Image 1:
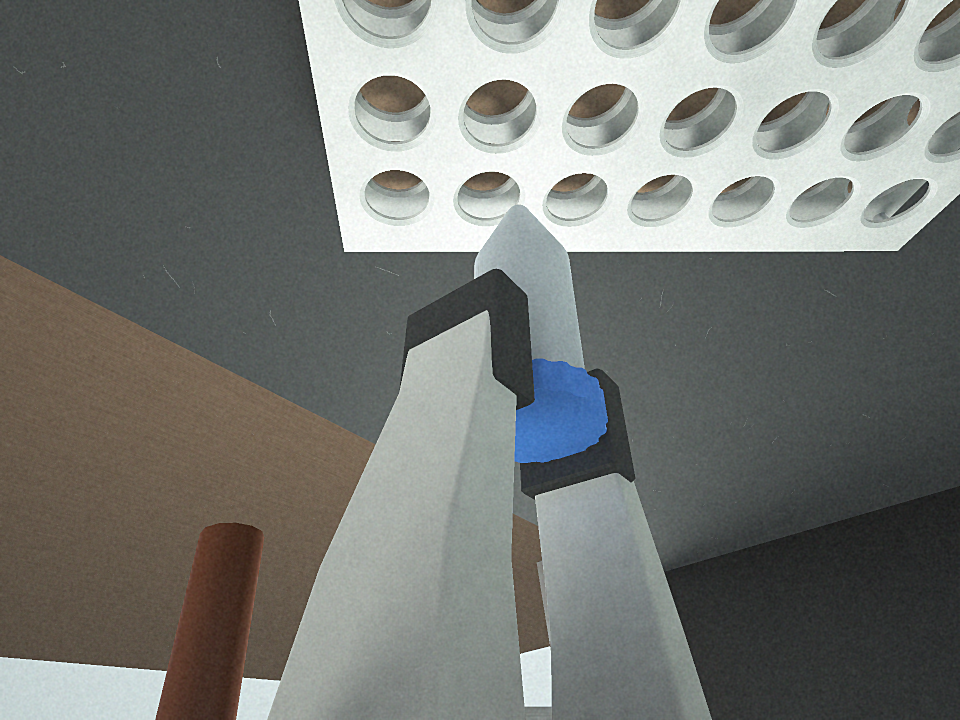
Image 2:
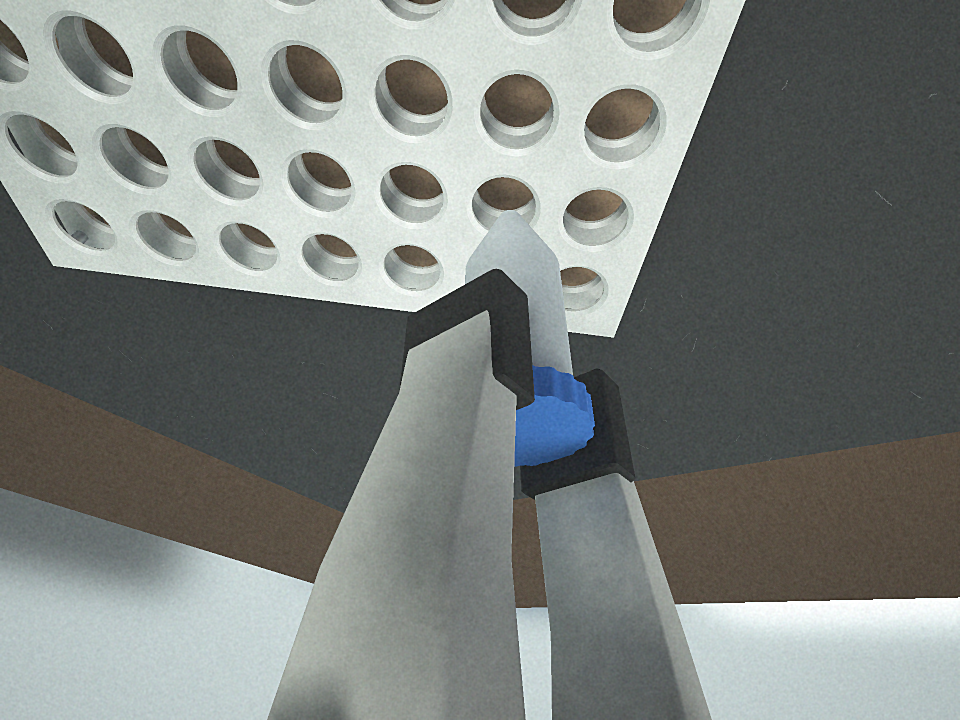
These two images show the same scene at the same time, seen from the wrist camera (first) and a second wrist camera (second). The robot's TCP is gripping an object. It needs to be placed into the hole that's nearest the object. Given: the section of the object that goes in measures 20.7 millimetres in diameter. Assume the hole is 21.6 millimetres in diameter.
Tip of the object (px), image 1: (518, 213)
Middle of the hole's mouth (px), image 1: (500, 117)
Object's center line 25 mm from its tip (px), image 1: (522, 289)
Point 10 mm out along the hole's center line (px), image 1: (504, 140)
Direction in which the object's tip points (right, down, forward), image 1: [0.00, -0.80, 0.60]
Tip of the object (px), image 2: (509, 218)
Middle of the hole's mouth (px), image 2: (516, 115)
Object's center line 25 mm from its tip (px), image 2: (513, 294)
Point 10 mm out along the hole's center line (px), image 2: (514, 130)
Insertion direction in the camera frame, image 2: [0.09, -0.73, 0.68]
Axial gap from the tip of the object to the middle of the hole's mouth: 45 mm
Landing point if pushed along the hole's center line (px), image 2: (517, 135)
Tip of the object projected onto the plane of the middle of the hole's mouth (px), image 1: (498, 99)

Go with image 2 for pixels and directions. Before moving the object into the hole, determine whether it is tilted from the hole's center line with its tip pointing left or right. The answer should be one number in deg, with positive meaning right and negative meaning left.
-5

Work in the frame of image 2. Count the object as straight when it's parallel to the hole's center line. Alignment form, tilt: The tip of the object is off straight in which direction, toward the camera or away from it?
The tip is off straight by 6° toward the camera.

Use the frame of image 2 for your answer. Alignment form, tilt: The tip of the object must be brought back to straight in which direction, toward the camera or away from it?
The tip must be brought back 6° away from the camera.

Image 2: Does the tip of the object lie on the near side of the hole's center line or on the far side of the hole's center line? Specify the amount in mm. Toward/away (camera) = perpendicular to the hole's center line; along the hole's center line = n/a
6 mm to the far side

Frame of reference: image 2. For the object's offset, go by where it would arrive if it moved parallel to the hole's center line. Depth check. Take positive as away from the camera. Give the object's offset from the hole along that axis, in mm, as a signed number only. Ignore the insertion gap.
+6

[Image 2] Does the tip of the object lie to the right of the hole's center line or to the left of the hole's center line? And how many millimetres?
1 mm right

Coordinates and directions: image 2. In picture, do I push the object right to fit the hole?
No
